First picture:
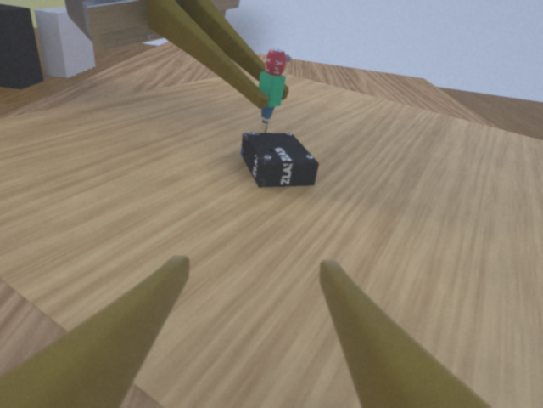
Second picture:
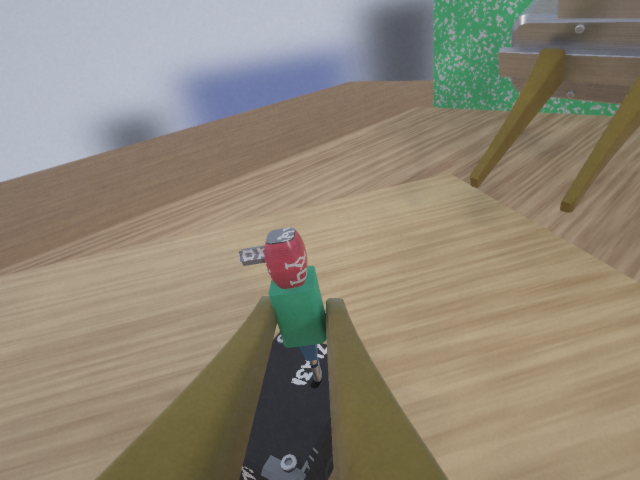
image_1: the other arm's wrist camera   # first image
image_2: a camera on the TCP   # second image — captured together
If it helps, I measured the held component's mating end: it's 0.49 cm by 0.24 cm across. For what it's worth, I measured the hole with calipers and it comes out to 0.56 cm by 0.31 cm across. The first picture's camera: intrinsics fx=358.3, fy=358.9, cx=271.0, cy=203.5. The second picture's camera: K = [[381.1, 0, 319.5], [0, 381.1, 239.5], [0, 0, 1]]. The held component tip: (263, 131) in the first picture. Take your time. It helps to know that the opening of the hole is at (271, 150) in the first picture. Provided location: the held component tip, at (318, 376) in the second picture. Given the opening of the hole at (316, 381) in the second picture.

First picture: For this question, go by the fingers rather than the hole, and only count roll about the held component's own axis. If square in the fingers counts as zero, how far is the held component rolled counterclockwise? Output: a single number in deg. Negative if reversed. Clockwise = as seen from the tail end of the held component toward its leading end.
-0.9

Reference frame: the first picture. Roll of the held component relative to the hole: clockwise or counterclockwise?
counterclockwise

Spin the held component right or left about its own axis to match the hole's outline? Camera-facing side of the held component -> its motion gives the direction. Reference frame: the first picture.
left

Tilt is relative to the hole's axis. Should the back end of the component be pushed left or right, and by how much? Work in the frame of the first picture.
Left, 2.8°

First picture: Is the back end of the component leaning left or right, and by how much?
Right, 2.8°
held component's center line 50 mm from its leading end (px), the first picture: (277, 54)
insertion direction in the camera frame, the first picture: [-0.13, 0.85, 0.52]
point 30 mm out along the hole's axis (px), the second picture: (302, 317)
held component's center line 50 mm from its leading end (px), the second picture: (282, 242)
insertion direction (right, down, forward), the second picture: [0.14, 0.86, 0.49]
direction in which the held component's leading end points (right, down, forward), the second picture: [0.19, 0.87, 0.46]
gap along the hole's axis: 11.6 mm
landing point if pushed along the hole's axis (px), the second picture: (323, 399)
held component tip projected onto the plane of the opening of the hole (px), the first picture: (261, 147)

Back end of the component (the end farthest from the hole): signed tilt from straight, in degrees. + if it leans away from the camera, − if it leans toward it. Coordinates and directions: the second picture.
2.0°

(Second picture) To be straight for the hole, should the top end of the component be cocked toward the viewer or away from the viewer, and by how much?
Toward the viewer, 2.0°
